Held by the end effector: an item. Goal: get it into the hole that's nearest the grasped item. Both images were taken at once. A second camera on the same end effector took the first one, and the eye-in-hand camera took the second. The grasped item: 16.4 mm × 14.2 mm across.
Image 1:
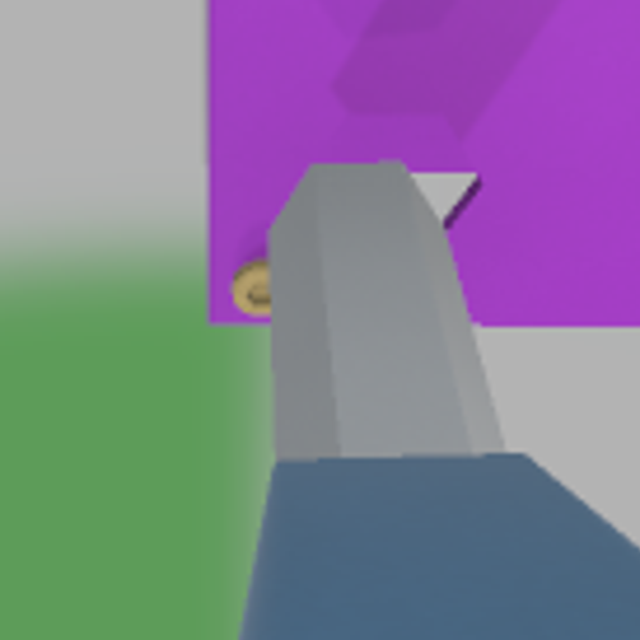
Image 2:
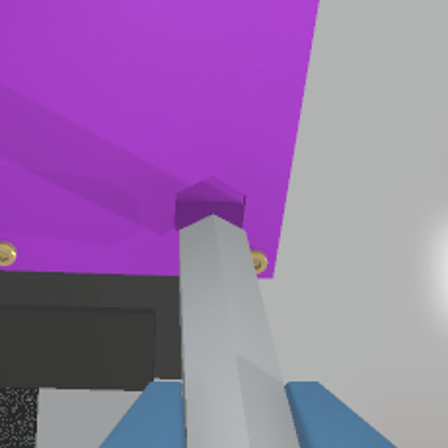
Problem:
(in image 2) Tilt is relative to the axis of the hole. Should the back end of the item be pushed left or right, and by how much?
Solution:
Right, 1.8°
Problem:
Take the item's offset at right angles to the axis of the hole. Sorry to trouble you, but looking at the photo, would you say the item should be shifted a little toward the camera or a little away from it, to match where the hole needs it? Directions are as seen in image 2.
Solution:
toward
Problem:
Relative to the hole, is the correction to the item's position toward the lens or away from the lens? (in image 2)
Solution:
Toward the lens
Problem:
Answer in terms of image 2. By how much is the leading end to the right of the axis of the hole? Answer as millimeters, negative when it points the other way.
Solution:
-1.1
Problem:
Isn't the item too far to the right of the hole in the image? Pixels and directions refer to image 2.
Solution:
No
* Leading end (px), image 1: (356, 230)
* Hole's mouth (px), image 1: (390, 185)
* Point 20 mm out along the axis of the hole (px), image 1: (420, 305)
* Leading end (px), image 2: (211, 246)
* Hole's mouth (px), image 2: (209, 212)
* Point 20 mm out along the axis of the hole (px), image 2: (219, 259)
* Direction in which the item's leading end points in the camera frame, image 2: [0.03, -0.46, 0.89]
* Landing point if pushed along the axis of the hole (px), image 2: (208, 228)
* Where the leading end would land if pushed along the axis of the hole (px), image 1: (347, 185)
